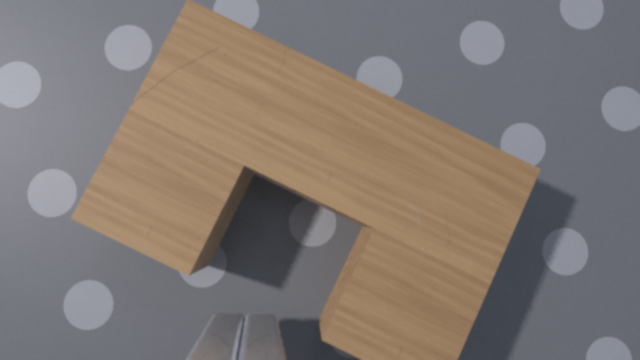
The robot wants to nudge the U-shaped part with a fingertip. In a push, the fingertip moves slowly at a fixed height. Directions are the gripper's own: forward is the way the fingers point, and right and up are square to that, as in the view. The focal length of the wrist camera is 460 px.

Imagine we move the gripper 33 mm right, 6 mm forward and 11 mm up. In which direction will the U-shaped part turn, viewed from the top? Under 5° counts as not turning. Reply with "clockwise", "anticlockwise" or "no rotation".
anticlockwise

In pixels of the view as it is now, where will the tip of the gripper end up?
(424, 264)

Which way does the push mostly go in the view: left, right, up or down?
right
